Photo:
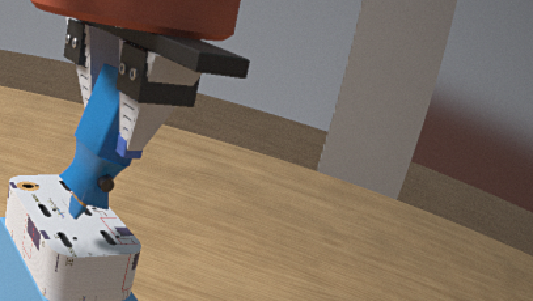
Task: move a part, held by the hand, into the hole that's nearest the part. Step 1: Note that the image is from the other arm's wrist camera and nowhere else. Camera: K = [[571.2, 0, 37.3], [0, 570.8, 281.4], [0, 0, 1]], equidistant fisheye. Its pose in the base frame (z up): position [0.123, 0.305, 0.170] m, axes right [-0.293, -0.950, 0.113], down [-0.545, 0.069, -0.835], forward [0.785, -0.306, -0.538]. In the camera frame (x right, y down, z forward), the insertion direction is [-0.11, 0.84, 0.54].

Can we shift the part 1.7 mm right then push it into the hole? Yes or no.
No. That move goes the wrong way. Swing the part's tail end 14 deg left and 7 deg to the near side, pivoting on its bottom. Move the part 1.7 mm left. Then push it straight in.
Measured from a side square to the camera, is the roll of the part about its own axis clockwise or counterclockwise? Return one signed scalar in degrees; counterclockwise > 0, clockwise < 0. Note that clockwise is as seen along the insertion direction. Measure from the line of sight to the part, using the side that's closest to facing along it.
29
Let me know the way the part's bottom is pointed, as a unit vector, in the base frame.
[-0.01, 0.26, -0.96]
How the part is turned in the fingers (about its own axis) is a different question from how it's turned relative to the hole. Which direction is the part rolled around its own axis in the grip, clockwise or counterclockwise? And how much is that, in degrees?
0 deg
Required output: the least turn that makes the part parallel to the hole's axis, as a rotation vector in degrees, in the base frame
[-15, -1, 0]
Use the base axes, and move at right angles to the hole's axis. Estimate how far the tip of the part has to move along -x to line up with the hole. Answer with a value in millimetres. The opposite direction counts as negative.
-0.5
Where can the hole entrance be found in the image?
[64, 239]
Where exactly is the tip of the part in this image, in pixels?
[72, 215]
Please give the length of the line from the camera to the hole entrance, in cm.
23.6 cm
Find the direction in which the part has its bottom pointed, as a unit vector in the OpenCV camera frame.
[-0.36, 0.83, 0.43]
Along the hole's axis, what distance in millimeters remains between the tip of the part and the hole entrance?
11.3 mm
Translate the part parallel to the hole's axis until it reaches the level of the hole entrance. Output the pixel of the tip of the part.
[68, 239]
